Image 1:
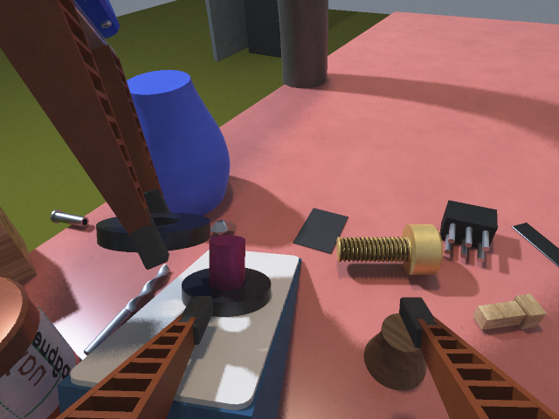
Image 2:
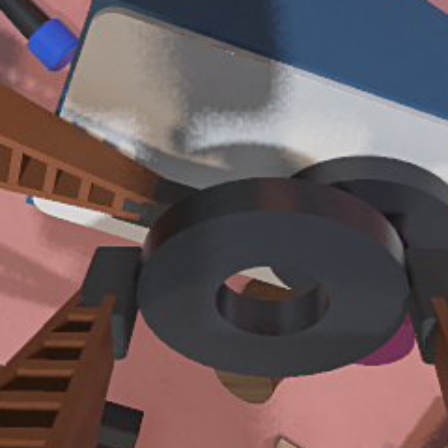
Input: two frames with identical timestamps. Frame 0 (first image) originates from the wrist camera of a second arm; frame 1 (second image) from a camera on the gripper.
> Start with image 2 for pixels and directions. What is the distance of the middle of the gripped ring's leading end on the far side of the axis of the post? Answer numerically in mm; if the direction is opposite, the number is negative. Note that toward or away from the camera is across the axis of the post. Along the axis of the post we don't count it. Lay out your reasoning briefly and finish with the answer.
Image 2: leading end at (271, 267), post at (369, 340)
Image 1: leading end at (156, 238), post at (227, 240)
Let g be the gap along the axis, d the offset away from image 2's camera, and s the offset to the right in image 2
s ≈ -20.8 mm
In image 2 it looks -13.7 mm out along the axis: 0.84 g + 0.55 d + 0.03 s = -13.7
In image 1 it looks -34.7 mm across the axis (right is positive): 0.99 d - 0.12 s = -34.7
Solving: g = 9.0 mm, d = -37.6 mm
=> -37.6

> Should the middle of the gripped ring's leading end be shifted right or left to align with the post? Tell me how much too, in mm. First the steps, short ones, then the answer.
Leading end at (271, 267), post at (369, 340)
Gap along the axis ≈ 8.9 mm
Pushed straight on, it lands at (273, 232)
Its miss has a component of 95.1 px left
Scale that way ≈ 4.57 px/mm
Offset = 95.1 / 4.57 = 20.8 mm
=> right, 20.8 mm

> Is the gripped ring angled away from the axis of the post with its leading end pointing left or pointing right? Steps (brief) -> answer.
Leading end at (271, 267)
10 mm back along its center line: (272, 310)
If it were straight, that would be at (269, 310)
The difference has a component of 2.9 px right
At about 5.24 px/mm, that's 2.9 / 5.24 = 0.6 mm
Its back end leans asin(0.6 / 10) = 3° that way, so its leading end points left
=> left
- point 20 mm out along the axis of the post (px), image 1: (227, 206)
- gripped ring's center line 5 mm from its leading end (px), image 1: (156, 228)
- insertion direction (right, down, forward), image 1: [-0.04, 0.98, 0.21]
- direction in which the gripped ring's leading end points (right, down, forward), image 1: [-0.02, 0.99, 0.16]
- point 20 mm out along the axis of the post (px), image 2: (373, 423)
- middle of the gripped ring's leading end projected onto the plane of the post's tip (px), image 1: (157, 255)

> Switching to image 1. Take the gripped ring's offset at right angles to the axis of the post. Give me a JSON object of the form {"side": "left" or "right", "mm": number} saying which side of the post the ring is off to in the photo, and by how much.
{"side": "left", "mm": 36.9}

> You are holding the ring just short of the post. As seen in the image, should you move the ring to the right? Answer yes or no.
Yes
